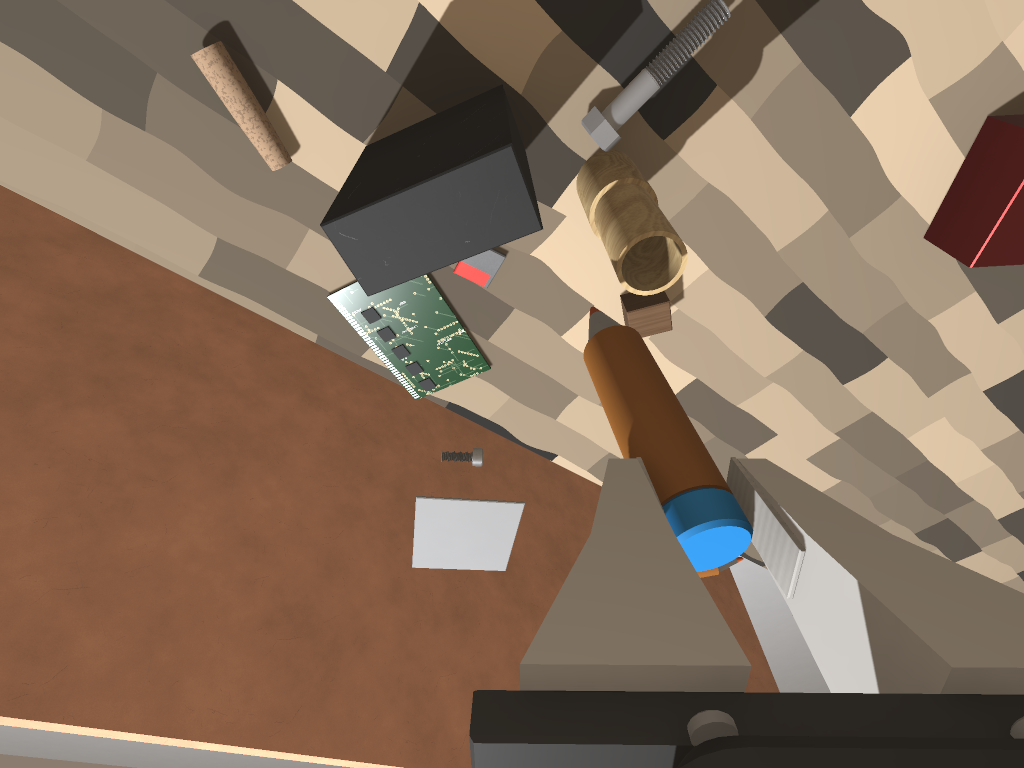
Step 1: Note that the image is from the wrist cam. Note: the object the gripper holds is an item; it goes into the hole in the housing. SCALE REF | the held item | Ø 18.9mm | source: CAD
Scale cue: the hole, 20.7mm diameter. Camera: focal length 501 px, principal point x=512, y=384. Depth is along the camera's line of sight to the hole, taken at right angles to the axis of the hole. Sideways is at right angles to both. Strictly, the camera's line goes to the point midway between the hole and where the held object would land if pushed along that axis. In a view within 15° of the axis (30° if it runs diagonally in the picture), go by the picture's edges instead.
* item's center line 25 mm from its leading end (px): x=613, y=351
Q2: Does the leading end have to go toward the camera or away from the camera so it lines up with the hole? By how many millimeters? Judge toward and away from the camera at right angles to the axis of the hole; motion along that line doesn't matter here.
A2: 2.0 mm toward
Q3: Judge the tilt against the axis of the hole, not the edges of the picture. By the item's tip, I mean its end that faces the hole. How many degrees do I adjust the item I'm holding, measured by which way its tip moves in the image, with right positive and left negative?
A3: 4.8°
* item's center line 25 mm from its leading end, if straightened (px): x=606, y=352
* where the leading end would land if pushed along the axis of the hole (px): x=589, y=298
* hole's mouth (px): x=651, y=264
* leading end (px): x=592, y=308
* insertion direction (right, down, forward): [-0.05, -0.65, 0.76]
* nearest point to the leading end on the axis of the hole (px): x=657, y=274
